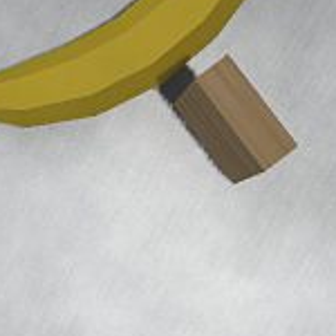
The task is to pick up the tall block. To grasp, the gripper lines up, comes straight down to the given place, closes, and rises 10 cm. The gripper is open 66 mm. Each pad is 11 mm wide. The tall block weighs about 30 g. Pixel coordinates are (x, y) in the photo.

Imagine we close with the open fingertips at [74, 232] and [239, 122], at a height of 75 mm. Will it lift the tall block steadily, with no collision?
No.
